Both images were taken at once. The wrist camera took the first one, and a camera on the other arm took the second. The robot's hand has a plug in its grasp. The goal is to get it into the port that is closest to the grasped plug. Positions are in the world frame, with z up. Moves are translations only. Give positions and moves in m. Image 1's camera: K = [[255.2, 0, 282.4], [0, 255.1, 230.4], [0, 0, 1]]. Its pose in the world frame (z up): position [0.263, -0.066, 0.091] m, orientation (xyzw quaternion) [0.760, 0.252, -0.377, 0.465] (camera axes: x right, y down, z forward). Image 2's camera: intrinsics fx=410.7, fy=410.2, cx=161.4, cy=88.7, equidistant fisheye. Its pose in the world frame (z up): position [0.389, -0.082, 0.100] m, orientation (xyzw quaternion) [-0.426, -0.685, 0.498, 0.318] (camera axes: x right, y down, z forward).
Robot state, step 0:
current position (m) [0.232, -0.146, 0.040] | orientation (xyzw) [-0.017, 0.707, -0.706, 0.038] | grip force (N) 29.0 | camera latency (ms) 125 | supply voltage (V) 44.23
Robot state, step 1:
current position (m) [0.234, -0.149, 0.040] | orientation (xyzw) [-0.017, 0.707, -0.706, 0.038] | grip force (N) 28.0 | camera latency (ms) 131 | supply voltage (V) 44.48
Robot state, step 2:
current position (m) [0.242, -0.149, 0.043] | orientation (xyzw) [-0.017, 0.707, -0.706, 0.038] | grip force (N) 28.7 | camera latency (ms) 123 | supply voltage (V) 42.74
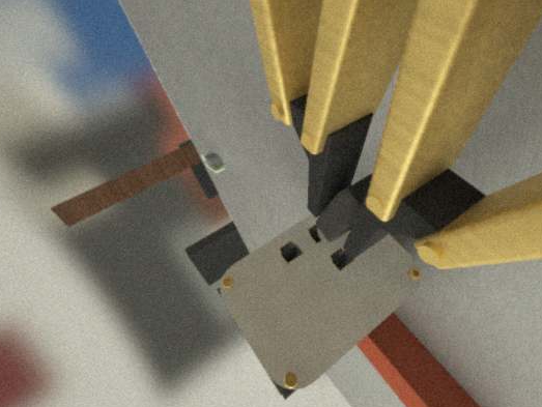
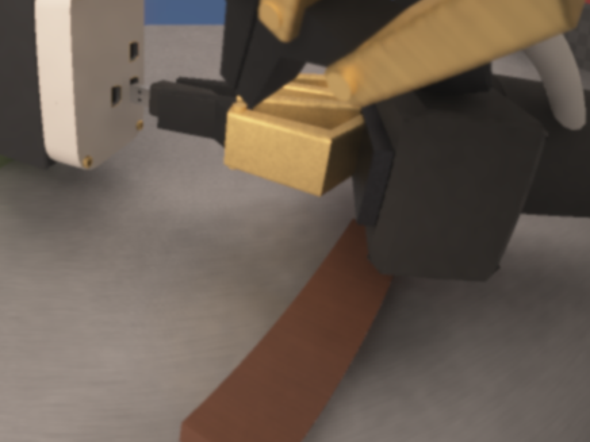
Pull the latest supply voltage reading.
42.74 V
